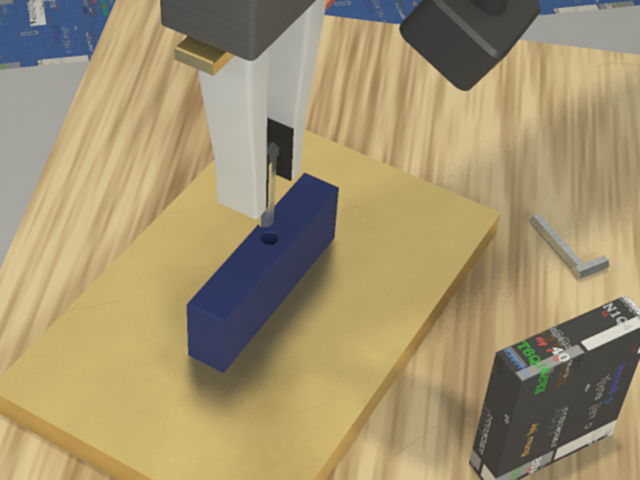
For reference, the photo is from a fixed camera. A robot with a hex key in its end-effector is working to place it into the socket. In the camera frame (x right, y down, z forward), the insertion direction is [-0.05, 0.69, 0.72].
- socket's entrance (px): (269, 238)
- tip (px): (265, 222)
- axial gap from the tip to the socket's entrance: 0.68 cm
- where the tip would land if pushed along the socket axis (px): (264, 233)
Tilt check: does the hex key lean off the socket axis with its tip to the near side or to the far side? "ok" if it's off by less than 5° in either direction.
ok
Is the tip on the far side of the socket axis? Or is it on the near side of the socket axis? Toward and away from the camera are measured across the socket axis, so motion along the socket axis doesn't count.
far side
